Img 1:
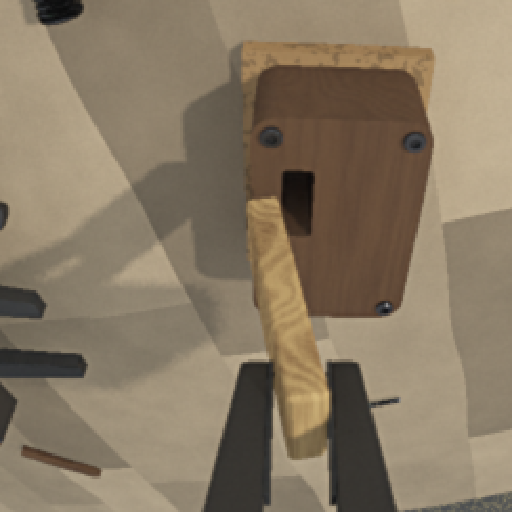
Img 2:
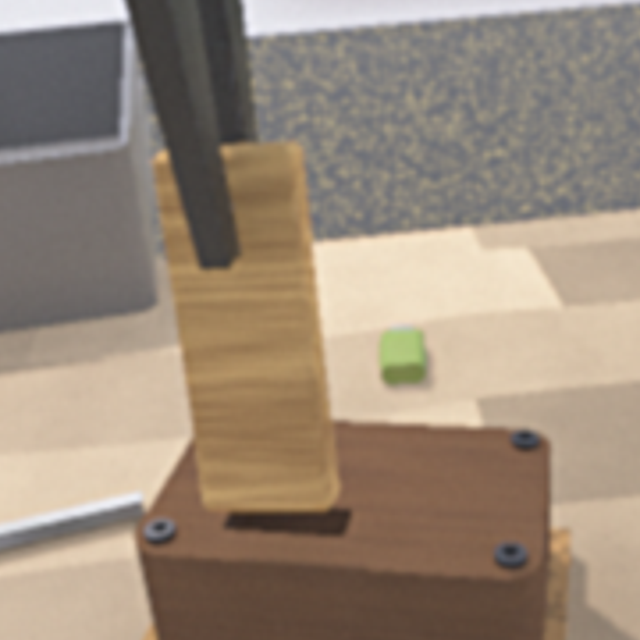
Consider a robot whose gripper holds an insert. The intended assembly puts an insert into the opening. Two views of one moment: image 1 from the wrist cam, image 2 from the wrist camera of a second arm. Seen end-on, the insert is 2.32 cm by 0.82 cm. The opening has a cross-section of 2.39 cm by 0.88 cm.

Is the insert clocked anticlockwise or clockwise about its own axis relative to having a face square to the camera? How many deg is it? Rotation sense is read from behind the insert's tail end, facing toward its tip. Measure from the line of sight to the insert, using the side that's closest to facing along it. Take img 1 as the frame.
7 degrees clockwise
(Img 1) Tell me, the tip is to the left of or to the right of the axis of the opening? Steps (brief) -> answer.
Tip at (263, 231), opening at (296, 205)
Gap along the axis ≈ 10.3 mm
Pushed straight in, it lands at (264, 206)
Its miss has a component of 31.9 px to the left
Scale that way ≈ 3.64 px/mm
Offset = 31.9 / 3.64 = 8.8 mm
Answer: Left
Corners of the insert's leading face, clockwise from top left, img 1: (250, 201), (273, 198), (275, 259), (254, 262)
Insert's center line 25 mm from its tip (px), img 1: (278, 298)
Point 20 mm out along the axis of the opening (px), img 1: (296, 256)
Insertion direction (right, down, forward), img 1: [0.00, -0.59, 0.81]
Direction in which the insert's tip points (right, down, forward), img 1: [-0.18, -0.54, 0.82]
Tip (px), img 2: (272, 503)
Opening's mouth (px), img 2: (287, 519)
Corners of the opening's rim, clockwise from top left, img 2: (234, 501), (354, 508), (344, 537), (220, 529)
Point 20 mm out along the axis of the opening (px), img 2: (276, 430)
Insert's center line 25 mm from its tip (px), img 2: (255, 369)
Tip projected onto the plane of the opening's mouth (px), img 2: (279, 549)
